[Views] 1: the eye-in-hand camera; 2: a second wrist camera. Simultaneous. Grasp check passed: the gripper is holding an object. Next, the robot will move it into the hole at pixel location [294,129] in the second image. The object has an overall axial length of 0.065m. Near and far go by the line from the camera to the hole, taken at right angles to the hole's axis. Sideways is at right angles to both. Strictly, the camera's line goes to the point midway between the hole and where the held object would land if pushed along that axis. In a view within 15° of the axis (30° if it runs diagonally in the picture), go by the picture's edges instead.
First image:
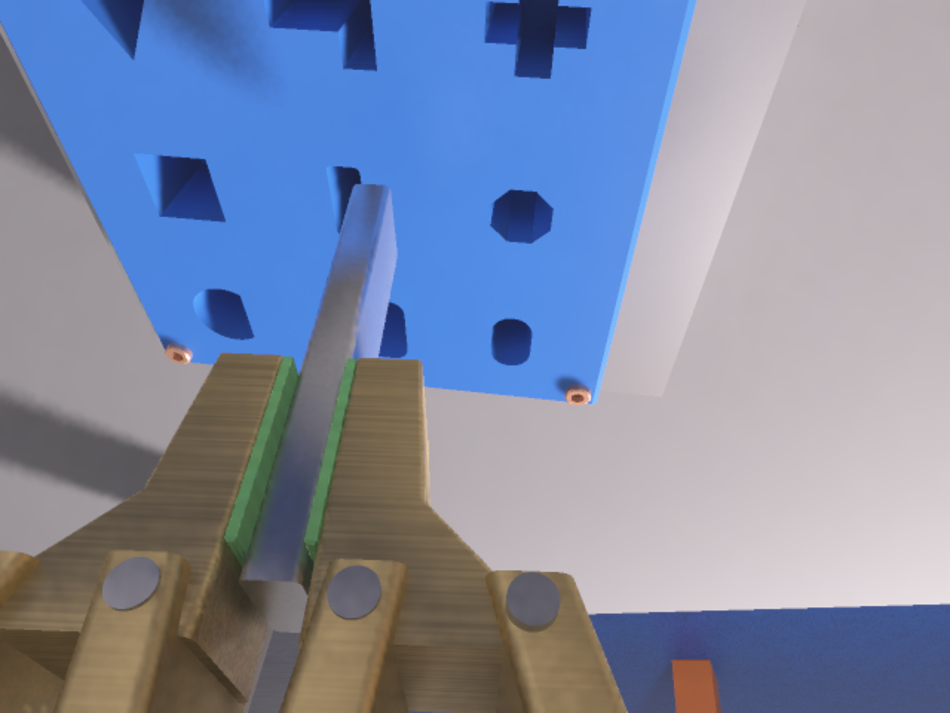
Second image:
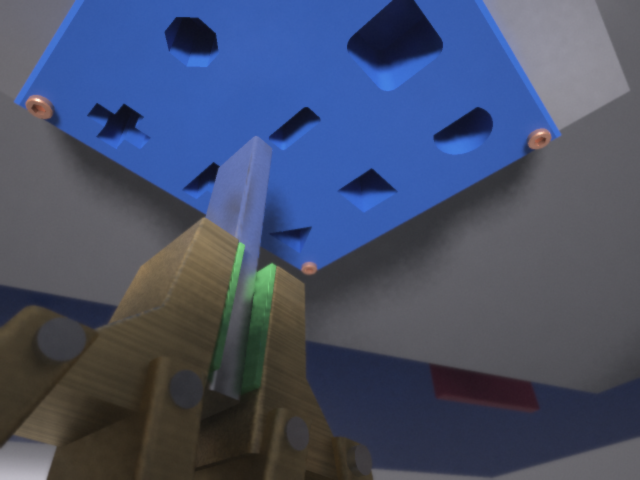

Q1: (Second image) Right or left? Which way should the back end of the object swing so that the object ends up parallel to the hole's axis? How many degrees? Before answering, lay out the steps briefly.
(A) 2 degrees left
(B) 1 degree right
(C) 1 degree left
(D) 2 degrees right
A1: Tip at [245, 160]
20 mm back along its center line: [234, 212]
If it were straight, that would be at [237, 217]
The difference has a component of 3.3 px left
At about 4.48 px/mm, that's 3.3 / 4.48 = 0.7 mm
Its back end leans asin(0.7 / 20) = 2° that way, so its tip points right
So: D

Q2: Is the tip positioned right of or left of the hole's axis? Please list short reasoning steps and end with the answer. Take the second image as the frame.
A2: Tip at [245, 160], hole at [294, 129]
Gap along the axis ≈ 16.0 mm
Pushed straight in, it lands at [249, 122]
Its miss has a component of 44.7 px left
Scale that way ≈ 3.55 px/mm
Offset = 44.7 / 3.55 = 12.6 mm
So: Left

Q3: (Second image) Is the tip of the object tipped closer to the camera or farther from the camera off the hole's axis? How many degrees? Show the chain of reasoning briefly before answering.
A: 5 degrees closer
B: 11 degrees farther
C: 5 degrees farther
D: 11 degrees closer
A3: Tip at [245, 160]
20 mm back along its center line: [234, 212]
If it were straight, that would be at [237, 217]
The difference has a component of 4.8 px closer to the camera
At about 2.96 px/mm, that's 4.8 / 2.96 = 1.6 mm
Its back end leans asin(1.6 / 20) = 5° that way, so its tip points farther from the camera
So: C

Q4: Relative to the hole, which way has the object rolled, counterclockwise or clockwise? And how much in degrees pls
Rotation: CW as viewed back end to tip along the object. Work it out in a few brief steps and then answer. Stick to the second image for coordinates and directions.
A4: Across its tip, its midline runs from [235, 152] to [254, 167]
Matched to the hole, that would run from [235, 152] to [254, 167]
So it's rolled about 0°
So: 0 degrees

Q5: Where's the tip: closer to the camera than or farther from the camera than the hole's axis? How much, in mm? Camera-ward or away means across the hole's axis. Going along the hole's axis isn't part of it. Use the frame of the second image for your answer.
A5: 0.7 mm closer

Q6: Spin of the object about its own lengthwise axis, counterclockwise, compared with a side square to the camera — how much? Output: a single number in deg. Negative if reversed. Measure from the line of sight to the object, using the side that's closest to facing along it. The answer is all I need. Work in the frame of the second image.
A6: -31
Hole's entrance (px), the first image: [347, 203]
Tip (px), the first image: [376, 223]
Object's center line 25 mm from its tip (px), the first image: [351, 330]
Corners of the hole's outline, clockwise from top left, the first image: [325, 165], [359, 168], [368, 237], [337, 234]
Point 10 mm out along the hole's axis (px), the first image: [334, 232]
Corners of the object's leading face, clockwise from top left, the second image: [216, 169], [256, 134], [274, 150], [235, 183]
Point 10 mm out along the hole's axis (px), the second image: [293, 151]
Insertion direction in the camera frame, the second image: [-0.03, -0.78, 0.63]
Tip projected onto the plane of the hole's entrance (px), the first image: [395, 173]

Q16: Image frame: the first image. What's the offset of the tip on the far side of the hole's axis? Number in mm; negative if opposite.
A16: -11.0
